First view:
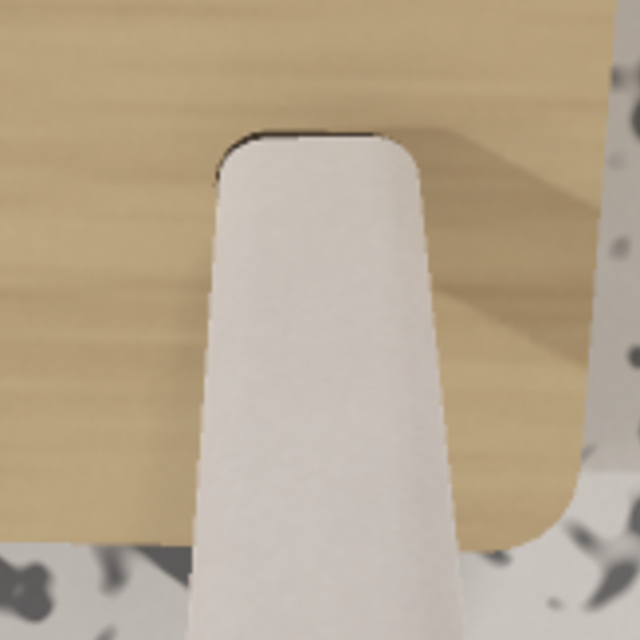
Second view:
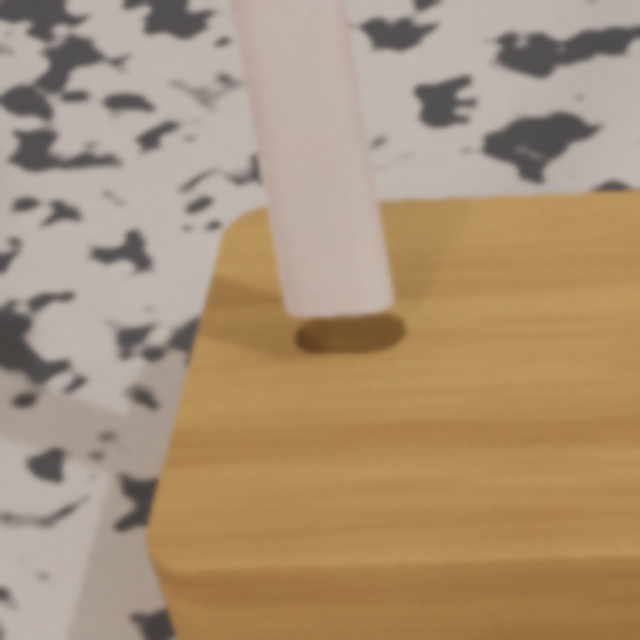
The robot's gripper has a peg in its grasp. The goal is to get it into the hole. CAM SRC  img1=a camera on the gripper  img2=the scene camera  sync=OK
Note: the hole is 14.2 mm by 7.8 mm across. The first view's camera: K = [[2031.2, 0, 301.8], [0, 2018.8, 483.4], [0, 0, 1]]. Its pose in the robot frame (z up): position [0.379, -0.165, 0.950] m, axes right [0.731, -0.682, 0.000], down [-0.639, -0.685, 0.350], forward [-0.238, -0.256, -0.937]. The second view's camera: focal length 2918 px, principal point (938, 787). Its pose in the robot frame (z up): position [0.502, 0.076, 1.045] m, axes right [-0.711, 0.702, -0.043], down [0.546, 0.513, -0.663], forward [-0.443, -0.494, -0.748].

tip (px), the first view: (318, 184)
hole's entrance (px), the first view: (317, 187)
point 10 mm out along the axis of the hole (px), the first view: (318, 219)
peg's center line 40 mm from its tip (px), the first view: (324, 550)
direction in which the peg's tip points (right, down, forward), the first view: [0.00, -0.59, 0.81]
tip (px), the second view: (339, 304)
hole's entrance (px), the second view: (350, 333)
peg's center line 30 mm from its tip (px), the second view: (299, 70)
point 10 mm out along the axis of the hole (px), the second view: (335, 270)
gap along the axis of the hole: 0.0059 m
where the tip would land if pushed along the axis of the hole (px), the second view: (349, 340)
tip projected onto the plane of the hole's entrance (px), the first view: (318, 166)
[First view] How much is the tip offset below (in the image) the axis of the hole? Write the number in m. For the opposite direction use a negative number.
-0.0014
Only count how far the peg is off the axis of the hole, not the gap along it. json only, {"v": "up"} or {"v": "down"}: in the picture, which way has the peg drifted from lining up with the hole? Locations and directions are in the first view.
{"v": "up"}
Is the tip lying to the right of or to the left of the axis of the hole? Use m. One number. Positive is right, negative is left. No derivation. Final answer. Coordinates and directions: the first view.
+0.0001
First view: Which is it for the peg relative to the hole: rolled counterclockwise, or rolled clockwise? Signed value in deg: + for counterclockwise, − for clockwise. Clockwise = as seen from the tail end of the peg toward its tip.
+3
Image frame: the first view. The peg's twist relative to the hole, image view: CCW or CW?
CCW
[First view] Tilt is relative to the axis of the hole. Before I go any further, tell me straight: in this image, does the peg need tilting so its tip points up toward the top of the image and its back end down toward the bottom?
No
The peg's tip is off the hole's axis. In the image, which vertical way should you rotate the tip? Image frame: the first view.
Down
